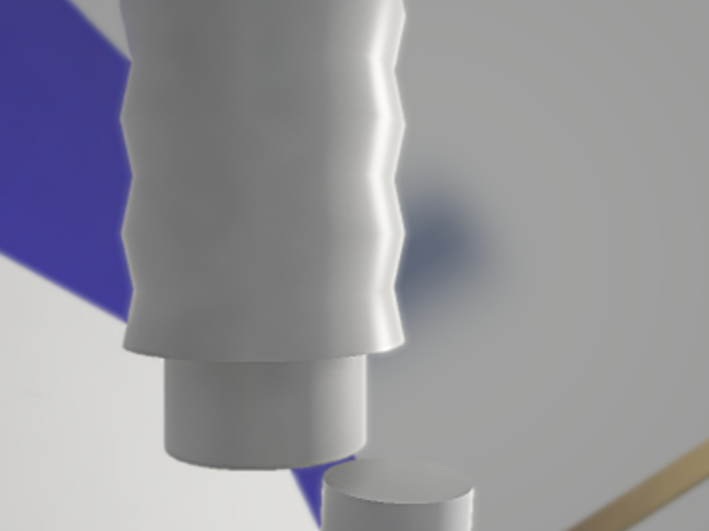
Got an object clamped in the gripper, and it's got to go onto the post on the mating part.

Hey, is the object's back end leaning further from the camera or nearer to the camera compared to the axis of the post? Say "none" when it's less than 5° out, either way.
none
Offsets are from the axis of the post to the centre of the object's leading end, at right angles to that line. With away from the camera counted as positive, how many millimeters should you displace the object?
-7.0 mm
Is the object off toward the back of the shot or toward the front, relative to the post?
Toward the back
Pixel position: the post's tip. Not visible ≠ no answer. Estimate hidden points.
(398,478)
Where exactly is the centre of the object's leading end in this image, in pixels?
(266,444)
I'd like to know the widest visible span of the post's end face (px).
151 px
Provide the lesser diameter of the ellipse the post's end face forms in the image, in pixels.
45 px
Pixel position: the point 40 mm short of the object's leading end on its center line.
(265,109)
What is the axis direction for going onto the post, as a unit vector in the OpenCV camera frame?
[-0.05, 1.00, 0.06]
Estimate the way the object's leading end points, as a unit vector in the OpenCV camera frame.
[0.00, 1.00, 0.04]
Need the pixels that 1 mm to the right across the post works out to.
8.8
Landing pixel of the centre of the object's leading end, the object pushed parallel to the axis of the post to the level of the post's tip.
(266,456)
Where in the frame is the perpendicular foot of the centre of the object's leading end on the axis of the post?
(399,466)
